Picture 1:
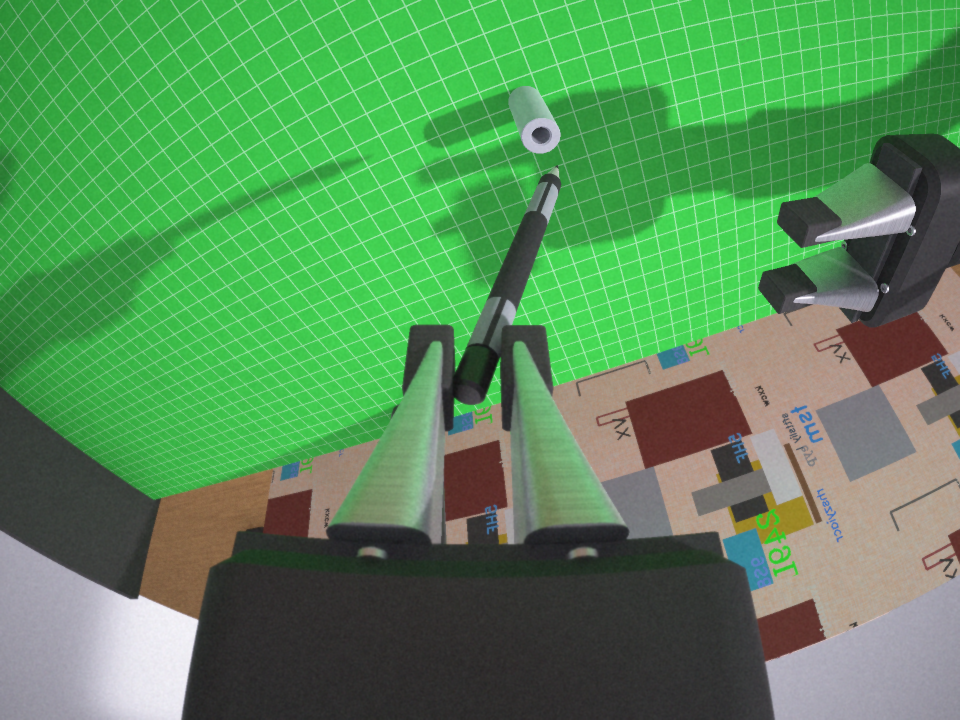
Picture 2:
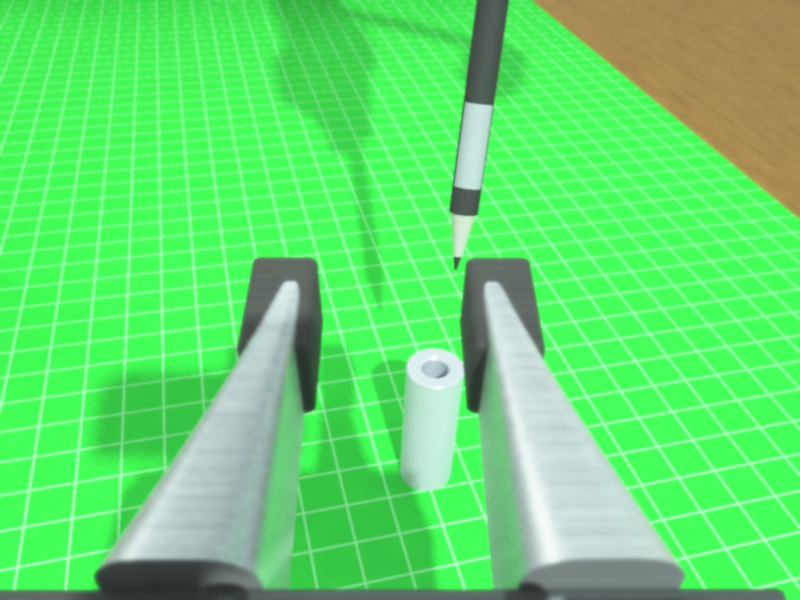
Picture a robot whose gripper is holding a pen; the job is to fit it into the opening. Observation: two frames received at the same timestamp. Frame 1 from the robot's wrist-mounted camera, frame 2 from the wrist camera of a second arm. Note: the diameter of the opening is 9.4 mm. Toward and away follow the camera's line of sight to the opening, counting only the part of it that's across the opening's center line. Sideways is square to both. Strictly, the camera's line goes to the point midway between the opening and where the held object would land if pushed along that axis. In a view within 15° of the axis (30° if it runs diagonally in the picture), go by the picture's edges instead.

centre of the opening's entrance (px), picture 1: (541, 136)
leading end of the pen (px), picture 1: (557, 166)
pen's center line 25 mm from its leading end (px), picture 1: (547, 190)
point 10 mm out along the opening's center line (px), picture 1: (544, 144)
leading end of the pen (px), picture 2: (455, 269)
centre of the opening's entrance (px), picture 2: (435, 367)
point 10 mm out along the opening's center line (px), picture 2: (437, 345)
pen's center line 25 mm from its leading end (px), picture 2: (466, 190)
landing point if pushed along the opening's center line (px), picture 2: (445, 367)
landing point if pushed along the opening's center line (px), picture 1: (540, 130)
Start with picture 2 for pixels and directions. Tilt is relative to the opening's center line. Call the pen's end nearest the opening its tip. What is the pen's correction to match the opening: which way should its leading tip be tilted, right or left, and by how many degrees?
Right, 2 degrees
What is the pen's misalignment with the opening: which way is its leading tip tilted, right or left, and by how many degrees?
Left, 2 degrees
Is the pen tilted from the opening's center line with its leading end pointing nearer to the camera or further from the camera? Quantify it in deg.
20° nearer
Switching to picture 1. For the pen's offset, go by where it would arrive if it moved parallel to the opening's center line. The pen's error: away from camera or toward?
Toward the camera.
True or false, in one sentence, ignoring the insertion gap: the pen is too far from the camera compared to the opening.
False, it is not too far from the camera.
